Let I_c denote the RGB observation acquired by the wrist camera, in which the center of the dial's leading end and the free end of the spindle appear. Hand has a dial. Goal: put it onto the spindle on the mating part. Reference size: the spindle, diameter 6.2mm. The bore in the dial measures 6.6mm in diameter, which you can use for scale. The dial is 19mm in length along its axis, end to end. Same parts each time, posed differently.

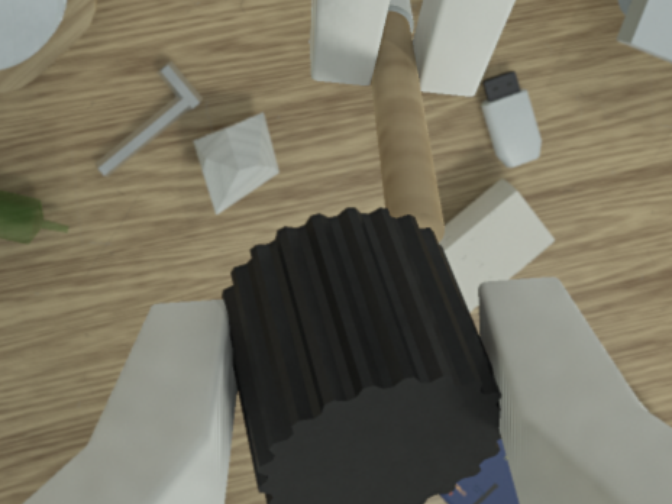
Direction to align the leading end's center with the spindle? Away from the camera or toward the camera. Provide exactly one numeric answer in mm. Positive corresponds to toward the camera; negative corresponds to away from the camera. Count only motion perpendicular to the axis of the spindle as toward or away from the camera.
-5.0
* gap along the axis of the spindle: 10.8 mm

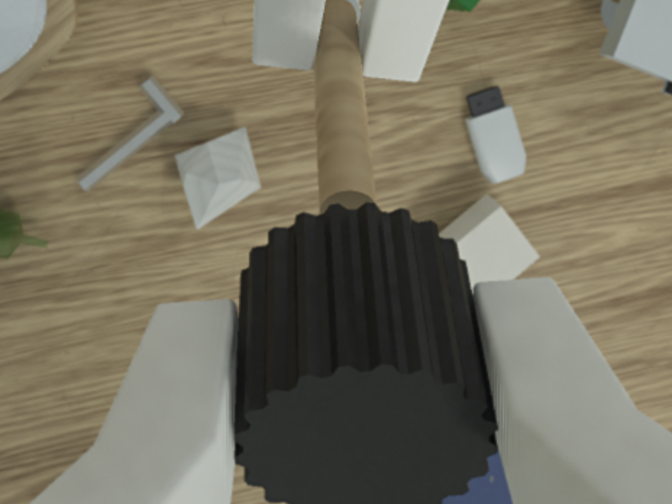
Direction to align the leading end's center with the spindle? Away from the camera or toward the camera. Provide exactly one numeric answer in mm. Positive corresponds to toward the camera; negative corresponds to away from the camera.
0.0
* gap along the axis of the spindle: 10.5 mm

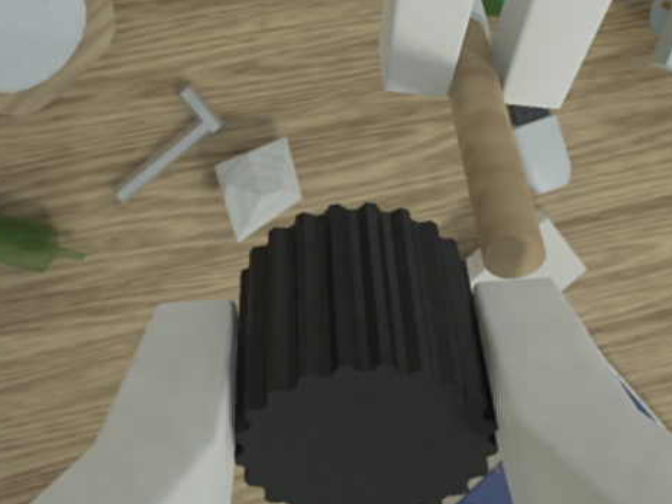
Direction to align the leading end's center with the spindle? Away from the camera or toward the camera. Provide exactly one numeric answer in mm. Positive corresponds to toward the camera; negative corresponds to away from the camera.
0.5
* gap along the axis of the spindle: 0.4 mm

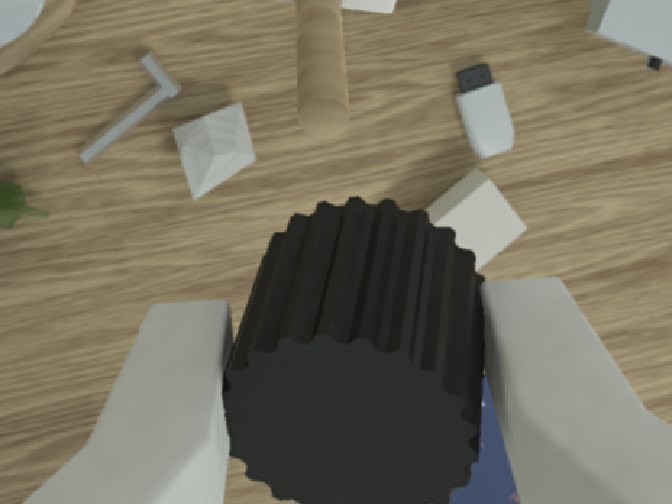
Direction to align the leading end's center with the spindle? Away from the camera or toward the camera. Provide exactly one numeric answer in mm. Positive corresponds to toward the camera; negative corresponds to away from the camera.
1.1
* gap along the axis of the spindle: 26.1 mm

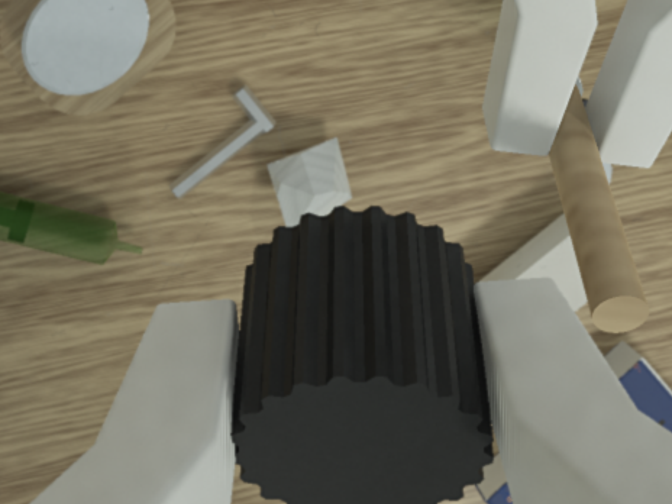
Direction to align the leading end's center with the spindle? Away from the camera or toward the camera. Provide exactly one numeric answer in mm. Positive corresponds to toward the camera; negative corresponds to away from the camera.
-17.8
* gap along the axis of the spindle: 5.8 mm

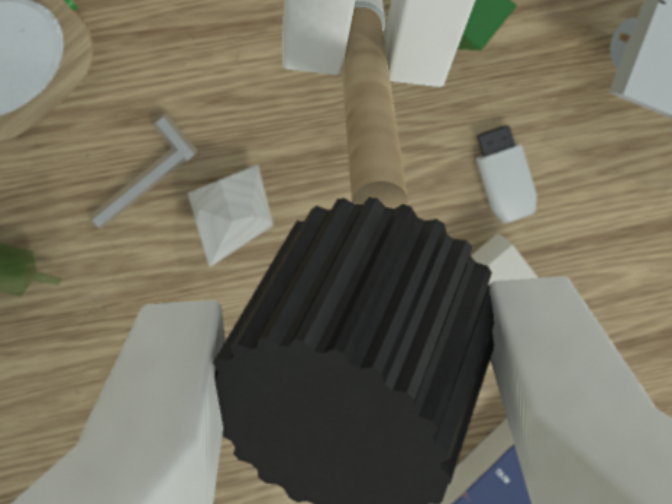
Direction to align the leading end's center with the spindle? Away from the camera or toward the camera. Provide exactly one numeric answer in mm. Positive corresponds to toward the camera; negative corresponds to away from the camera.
-1.2
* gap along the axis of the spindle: 14.3 mm

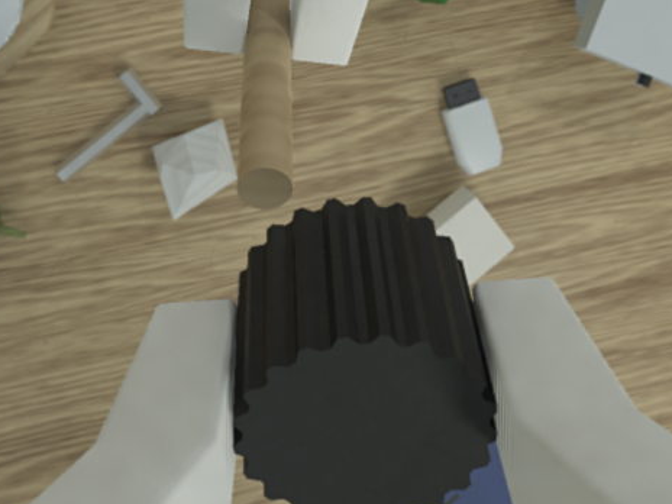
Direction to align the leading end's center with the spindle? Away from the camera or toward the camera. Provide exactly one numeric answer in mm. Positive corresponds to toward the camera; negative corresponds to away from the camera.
0.4
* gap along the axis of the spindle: 14.6 mm

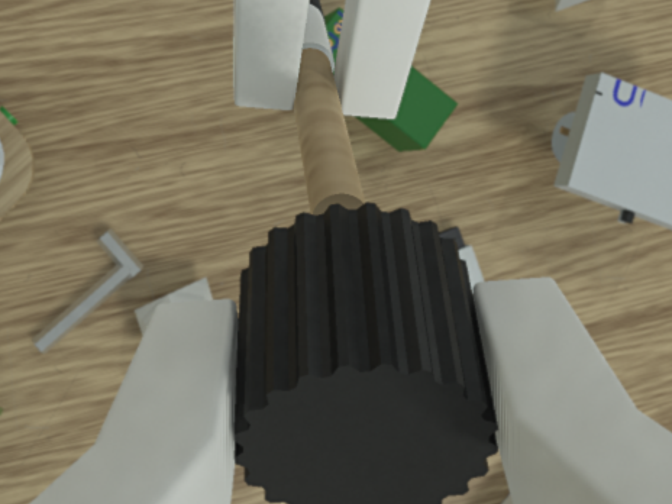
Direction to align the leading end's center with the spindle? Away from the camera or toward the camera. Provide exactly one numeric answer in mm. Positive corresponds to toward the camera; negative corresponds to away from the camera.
0.0
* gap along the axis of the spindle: 12.2 mm
